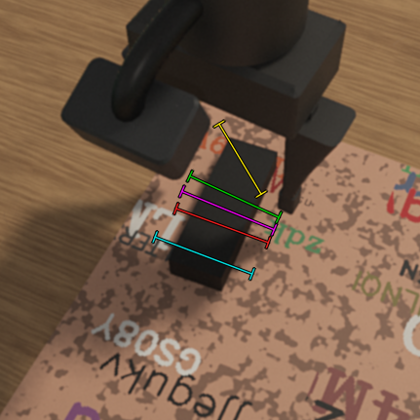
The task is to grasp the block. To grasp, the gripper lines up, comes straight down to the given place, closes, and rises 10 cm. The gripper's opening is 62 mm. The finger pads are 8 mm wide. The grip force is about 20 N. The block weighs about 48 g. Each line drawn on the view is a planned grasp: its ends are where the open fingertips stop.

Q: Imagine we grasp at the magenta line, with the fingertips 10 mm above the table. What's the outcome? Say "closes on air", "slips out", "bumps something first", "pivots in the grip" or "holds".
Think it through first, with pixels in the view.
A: Open fingertips: (181, 191) and (274, 229)
Way in: clear.
The fingers overlap it by 7 mm from their tips.
Width at the pads: 32 mm
Once gripped, the pads press on it about 5° from head-on.
Weight: about 48 g
Center of mass: (225, 210), 1 mm horizontally from the middle of where it's gripped
The pads can hold that.
Answer: holds
